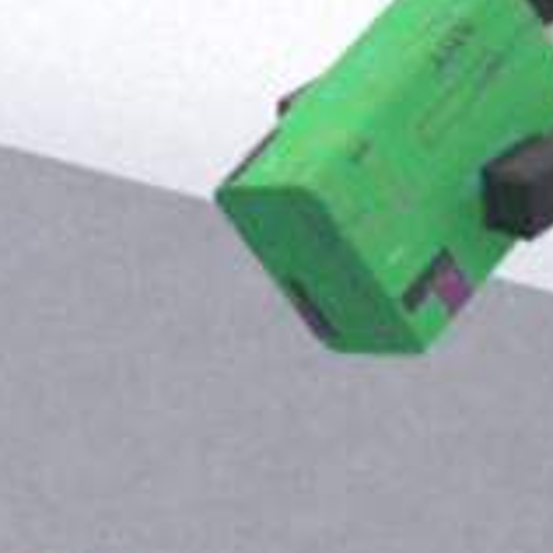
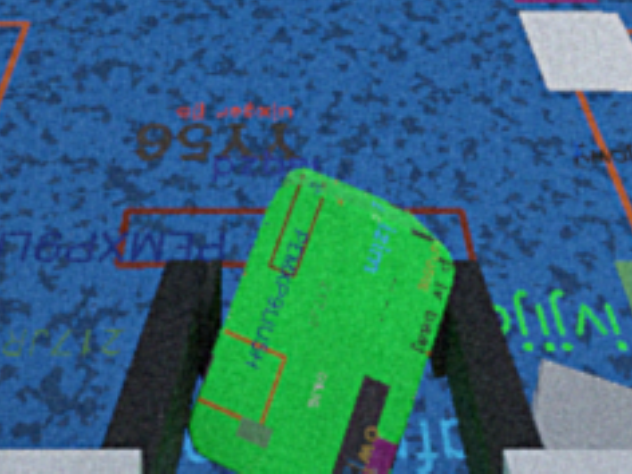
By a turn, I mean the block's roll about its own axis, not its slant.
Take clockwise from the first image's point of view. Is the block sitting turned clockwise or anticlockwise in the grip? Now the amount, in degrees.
anticlockwise, 21°
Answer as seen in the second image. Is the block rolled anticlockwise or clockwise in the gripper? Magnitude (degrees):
clockwise, 21°
